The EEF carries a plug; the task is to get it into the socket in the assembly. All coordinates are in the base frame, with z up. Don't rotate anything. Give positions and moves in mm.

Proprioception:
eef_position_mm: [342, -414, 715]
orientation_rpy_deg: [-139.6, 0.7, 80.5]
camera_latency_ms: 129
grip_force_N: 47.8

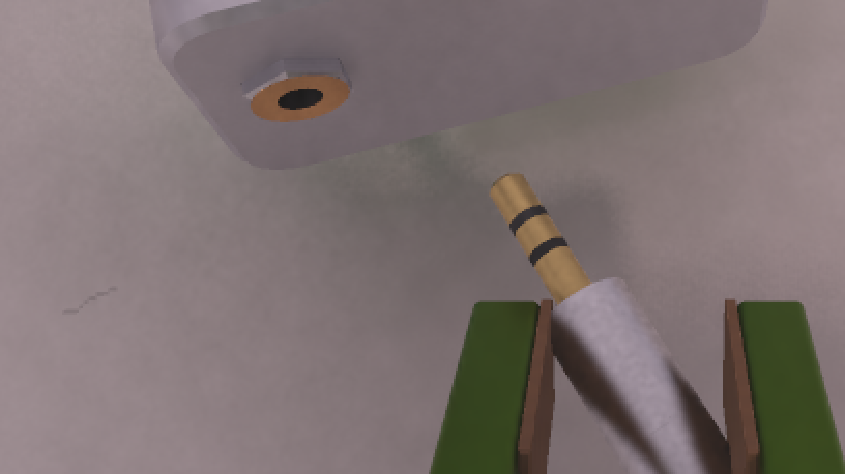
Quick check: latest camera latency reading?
129 ms
